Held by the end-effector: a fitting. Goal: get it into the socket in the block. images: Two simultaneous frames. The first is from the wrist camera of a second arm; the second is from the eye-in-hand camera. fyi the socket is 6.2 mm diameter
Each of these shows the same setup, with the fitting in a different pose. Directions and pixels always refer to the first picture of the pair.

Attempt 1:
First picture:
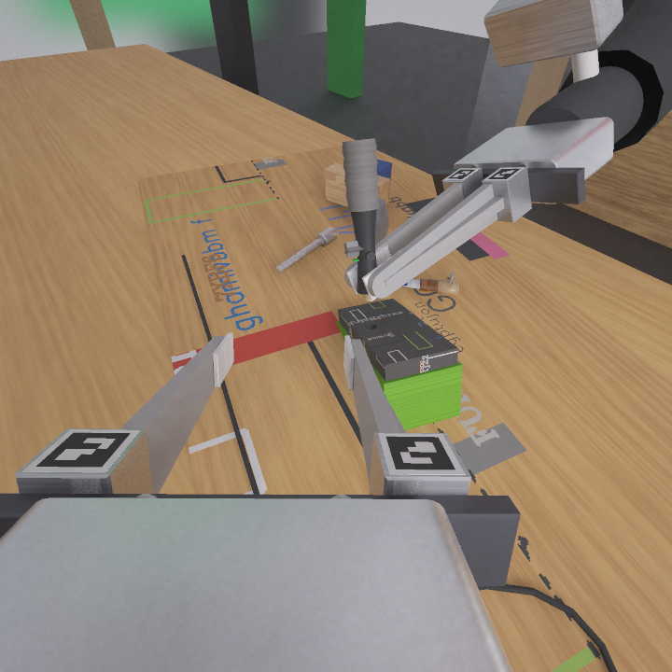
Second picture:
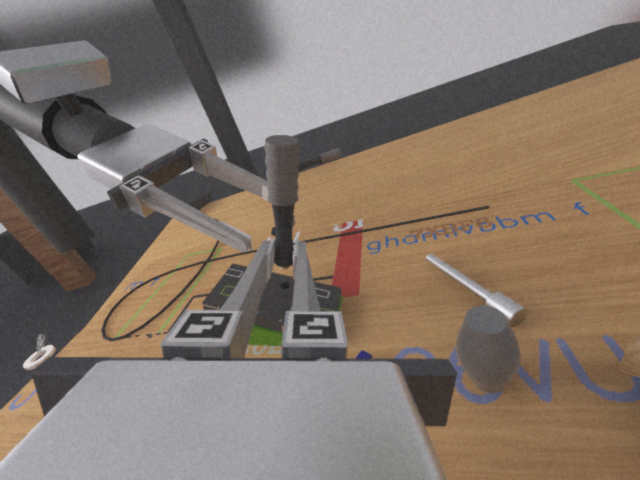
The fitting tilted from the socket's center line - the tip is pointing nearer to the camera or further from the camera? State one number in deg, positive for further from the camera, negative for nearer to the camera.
0
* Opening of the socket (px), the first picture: (371, 327)

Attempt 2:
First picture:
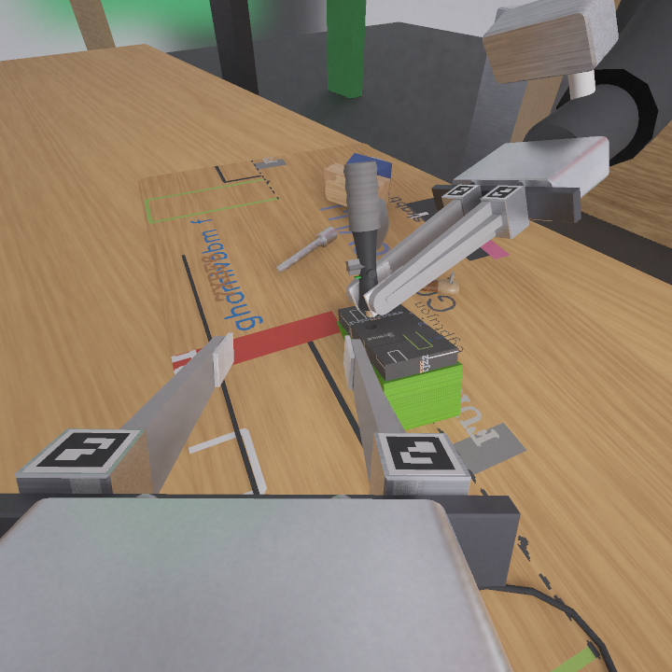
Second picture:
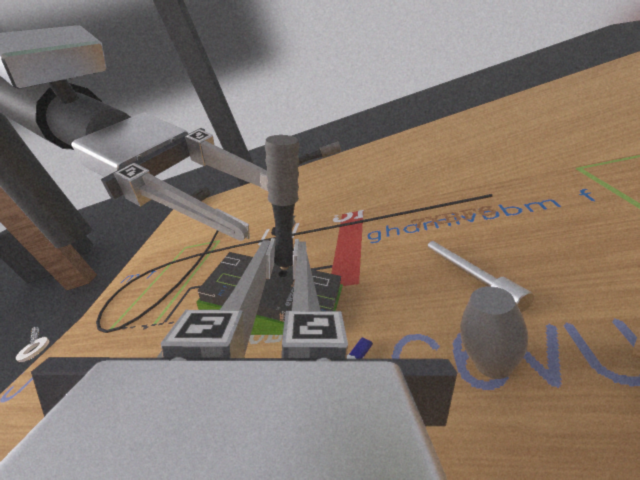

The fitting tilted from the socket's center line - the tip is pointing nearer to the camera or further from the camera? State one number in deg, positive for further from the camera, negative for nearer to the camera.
0
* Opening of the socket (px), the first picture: (371, 327)

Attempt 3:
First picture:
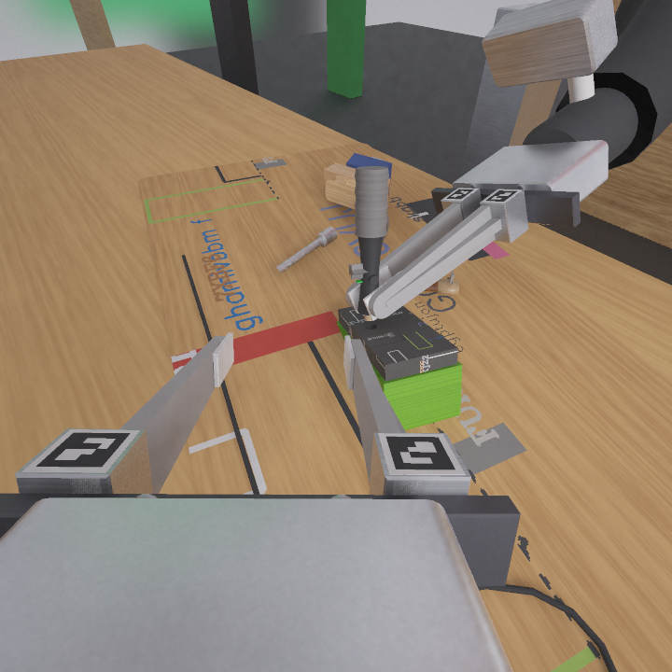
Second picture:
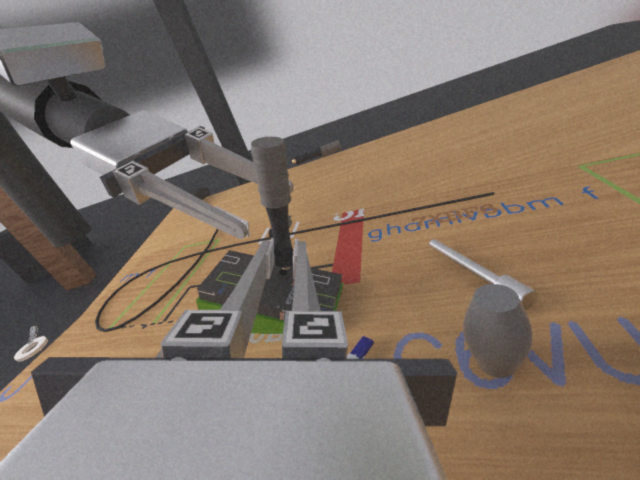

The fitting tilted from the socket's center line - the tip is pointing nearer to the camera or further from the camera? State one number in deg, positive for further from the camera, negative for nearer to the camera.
3
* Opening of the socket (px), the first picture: (371, 327)

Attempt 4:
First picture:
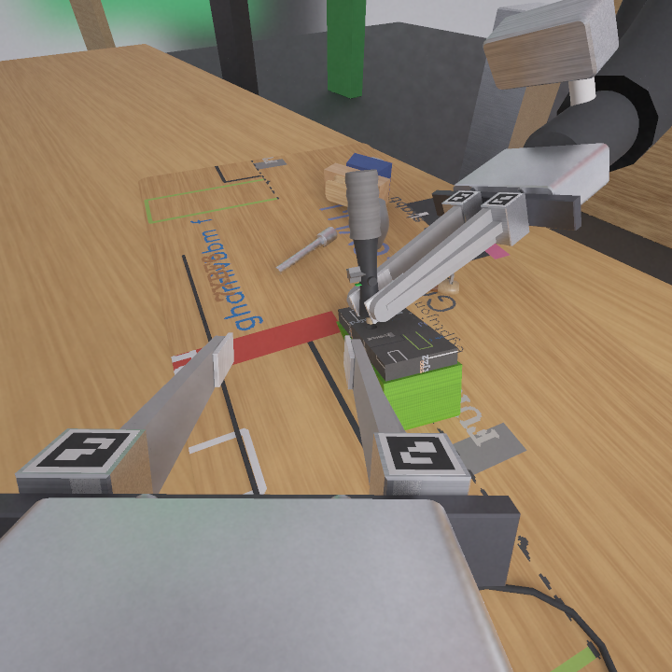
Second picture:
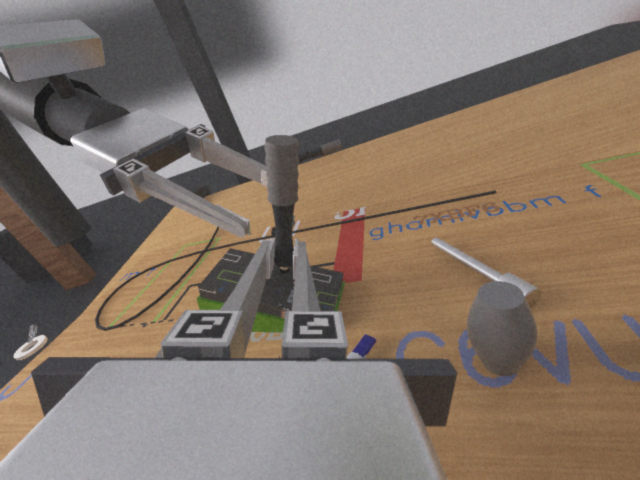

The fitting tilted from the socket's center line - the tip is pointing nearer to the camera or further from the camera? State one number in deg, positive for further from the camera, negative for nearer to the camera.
0
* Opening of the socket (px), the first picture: (371, 327)

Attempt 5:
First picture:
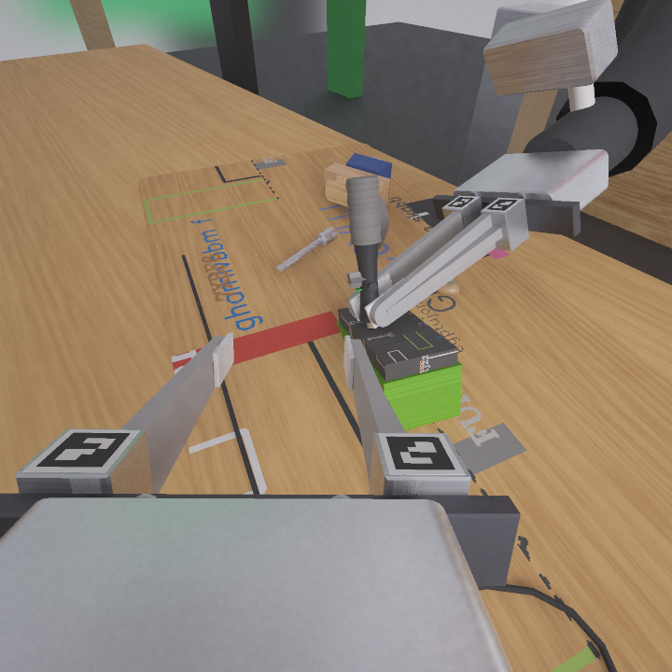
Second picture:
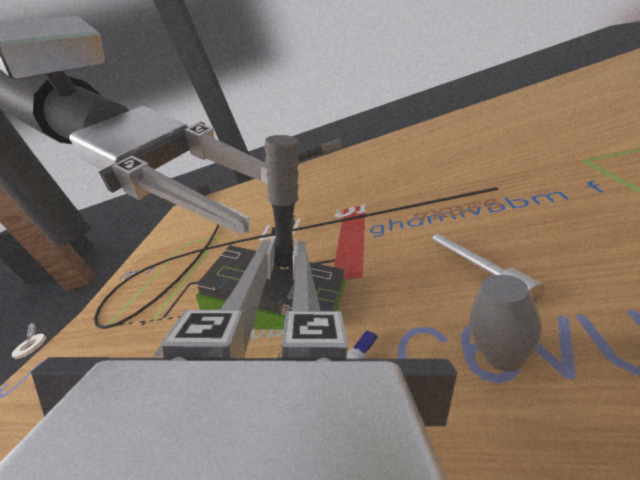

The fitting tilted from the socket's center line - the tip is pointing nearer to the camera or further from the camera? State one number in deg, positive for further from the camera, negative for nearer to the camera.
0
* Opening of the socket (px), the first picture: (371, 327)
